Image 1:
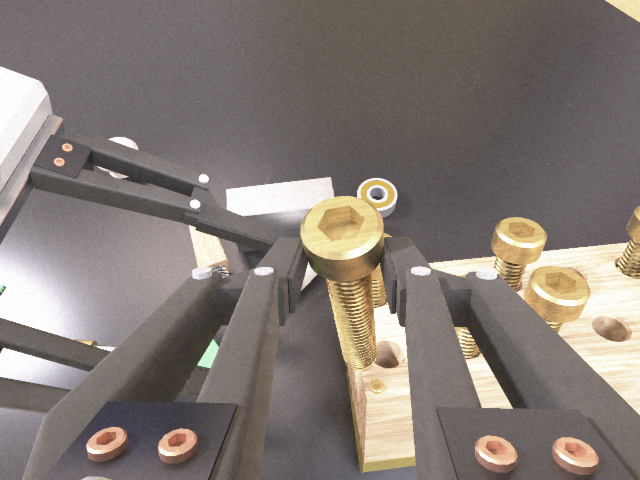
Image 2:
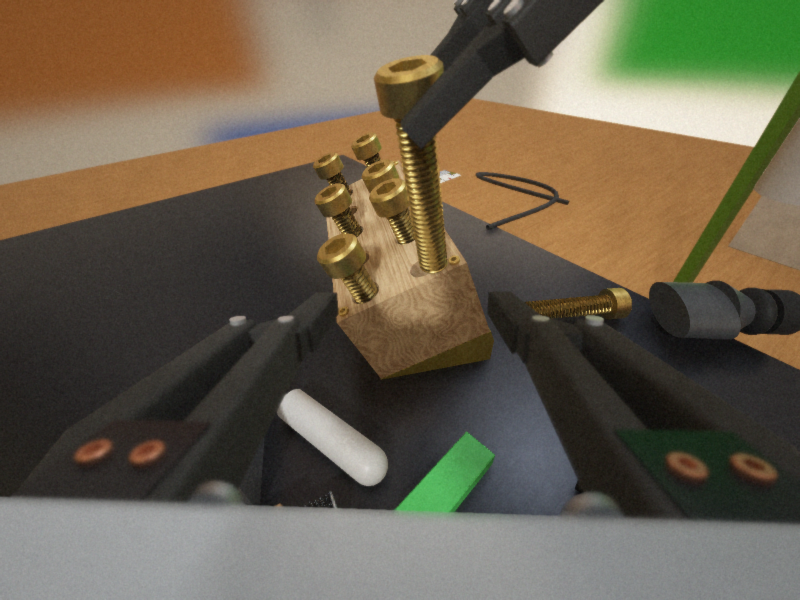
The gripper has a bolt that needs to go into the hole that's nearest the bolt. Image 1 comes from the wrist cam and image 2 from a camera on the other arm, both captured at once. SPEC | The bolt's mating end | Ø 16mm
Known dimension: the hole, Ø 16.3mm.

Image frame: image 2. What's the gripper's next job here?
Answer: Tilt the bolt's rear end 11.1 deg left and 5.9 deg away from the camera, pivoting on its leading end. Move the bolt 7 mm left and 15 mm away from the camera. Then push it straight in.
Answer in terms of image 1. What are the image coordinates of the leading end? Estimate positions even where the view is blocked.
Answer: (360, 355)
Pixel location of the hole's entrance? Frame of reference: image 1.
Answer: (387, 352)
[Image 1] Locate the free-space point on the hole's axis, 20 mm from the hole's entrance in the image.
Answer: (389, 326)
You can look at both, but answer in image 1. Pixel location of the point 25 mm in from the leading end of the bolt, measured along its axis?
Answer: (356, 330)
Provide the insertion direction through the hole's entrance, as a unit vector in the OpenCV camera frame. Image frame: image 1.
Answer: [0.04, 0.77, 0.64]
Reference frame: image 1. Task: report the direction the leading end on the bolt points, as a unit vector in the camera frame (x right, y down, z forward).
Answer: [0.13, 0.62, 0.78]
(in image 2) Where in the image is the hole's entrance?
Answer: (421, 266)
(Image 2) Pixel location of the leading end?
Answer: (433, 264)
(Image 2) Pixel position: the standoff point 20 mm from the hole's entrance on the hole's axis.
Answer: (410, 240)
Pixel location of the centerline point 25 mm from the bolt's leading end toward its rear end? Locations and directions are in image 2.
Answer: (428, 227)
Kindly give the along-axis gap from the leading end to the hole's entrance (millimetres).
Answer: 9 mm
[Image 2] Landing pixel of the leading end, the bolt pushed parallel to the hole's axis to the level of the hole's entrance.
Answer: (438, 275)
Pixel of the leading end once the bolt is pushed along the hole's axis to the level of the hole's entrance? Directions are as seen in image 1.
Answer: (359, 366)
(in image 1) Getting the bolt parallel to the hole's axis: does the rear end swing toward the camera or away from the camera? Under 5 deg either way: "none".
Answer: Away
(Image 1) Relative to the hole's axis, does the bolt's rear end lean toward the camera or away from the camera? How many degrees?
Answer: Toward, 12.1 deg
